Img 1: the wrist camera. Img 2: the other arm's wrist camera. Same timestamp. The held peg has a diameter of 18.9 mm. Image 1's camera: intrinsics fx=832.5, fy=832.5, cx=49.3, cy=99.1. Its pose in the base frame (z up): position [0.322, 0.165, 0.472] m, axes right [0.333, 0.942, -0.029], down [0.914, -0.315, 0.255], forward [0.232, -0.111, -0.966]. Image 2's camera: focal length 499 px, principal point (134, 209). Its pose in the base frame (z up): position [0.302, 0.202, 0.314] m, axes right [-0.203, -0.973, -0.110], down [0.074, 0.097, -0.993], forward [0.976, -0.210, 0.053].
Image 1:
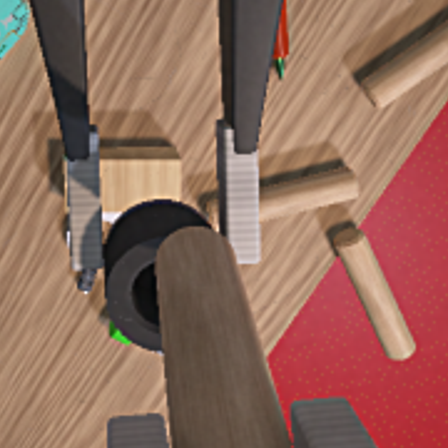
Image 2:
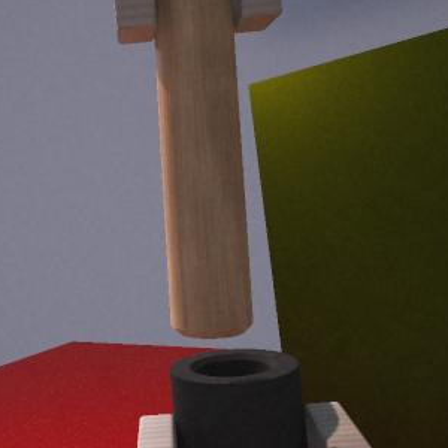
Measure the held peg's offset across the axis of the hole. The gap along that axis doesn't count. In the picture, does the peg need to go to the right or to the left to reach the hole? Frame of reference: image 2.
It needs to go to the right.
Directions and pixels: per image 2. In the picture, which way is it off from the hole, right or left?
left
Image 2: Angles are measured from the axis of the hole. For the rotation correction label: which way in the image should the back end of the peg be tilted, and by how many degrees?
Left, 2°
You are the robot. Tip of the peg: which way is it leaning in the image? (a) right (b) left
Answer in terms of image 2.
b
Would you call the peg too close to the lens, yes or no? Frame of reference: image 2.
Yes
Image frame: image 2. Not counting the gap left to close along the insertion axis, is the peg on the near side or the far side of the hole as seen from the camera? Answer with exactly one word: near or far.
near
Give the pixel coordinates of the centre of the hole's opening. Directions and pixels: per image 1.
(169, 296)
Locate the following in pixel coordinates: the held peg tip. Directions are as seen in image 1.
(195, 259)
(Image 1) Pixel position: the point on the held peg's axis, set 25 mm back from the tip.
(205, 313)
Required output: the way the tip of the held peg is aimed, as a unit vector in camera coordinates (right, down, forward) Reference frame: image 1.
[0.08, -0.26, 0.96]
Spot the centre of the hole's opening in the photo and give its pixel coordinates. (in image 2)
(232, 364)
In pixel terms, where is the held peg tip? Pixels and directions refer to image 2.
(212, 331)
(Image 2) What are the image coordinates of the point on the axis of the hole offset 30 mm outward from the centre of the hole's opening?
(219, 249)
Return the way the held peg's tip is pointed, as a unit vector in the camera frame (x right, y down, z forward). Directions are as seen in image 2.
[0.05, 1.00, -0.05]
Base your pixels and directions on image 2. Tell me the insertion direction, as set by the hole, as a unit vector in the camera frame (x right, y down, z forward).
[0.10, 0.99, -0.05]
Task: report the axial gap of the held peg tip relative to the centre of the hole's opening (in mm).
11.9
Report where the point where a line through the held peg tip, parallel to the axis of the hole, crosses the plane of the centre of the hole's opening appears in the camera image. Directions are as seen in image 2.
(217, 384)
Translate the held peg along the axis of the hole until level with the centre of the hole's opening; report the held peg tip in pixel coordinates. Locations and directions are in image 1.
(188, 238)
